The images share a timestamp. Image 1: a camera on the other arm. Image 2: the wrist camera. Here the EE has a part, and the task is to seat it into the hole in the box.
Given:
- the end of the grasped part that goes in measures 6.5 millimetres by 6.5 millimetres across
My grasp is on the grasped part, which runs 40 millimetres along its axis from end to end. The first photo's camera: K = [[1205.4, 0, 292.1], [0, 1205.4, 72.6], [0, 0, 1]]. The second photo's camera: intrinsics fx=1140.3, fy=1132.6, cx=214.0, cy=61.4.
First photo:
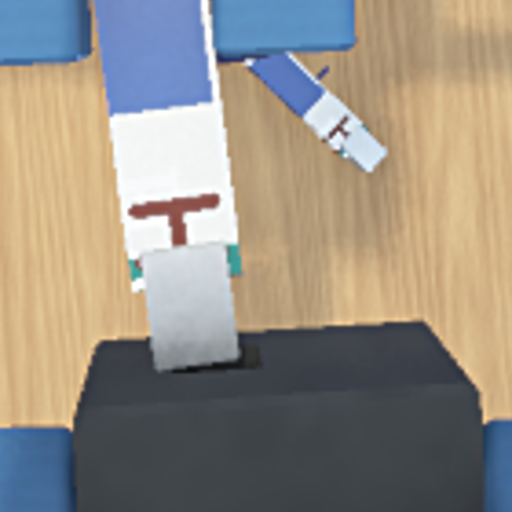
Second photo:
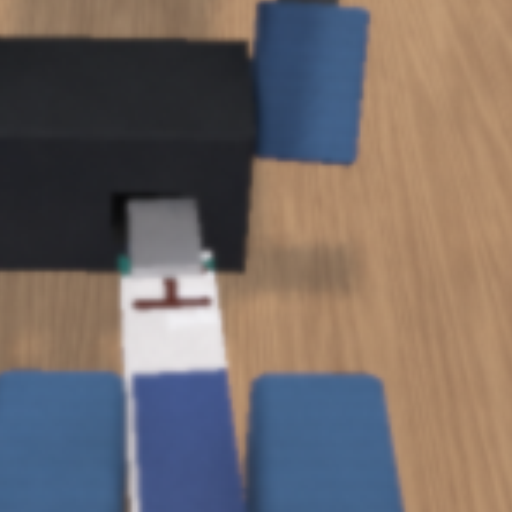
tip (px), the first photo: (197, 353)
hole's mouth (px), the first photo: (216, 358)
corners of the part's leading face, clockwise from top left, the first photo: (158, 348), (236, 337), (239, 359), (155, 371)
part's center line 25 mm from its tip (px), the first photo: (157, 42)
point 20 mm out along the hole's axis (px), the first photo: (205, 108)
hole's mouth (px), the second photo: (146, 218)
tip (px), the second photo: (161, 222)
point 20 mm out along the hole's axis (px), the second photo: (139, 381)
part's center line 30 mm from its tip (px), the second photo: (185, 488)
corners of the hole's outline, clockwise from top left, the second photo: (110, 192), (181, 193), (180, 244), (111, 243)
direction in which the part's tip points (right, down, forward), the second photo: [-0.10, -0.59, 0.80]
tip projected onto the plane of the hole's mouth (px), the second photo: (161, 219)
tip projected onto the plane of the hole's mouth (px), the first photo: (198, 359)
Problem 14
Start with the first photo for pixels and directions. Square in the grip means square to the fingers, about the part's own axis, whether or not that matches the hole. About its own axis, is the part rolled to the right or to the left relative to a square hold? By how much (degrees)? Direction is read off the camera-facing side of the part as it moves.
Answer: 0 deg
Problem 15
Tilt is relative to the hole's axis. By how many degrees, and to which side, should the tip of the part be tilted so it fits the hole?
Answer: 5° to the left
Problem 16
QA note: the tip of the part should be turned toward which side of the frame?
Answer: Left
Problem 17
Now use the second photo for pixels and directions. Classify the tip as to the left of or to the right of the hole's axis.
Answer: right
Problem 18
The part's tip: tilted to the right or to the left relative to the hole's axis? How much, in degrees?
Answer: left, 5 deg
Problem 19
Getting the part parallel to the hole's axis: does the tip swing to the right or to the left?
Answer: right
